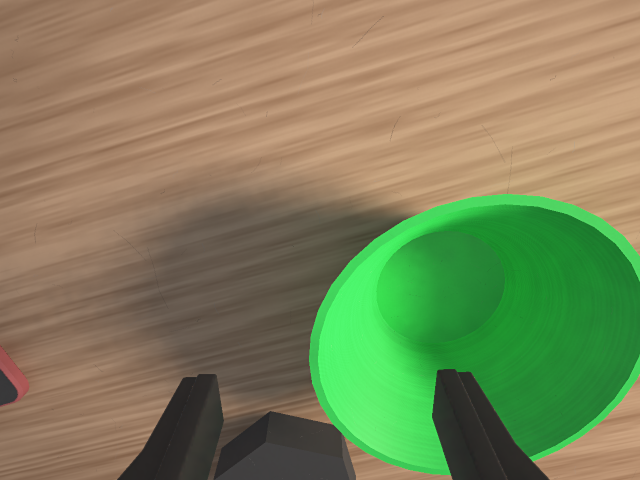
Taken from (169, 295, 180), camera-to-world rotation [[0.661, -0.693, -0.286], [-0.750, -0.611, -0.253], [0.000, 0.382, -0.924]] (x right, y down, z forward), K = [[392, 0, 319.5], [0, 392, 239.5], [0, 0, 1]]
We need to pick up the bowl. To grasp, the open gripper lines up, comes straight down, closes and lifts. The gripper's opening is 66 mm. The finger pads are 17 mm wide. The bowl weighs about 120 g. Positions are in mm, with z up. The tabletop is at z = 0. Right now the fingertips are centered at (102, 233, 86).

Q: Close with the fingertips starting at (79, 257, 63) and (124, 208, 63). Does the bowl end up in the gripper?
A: No.
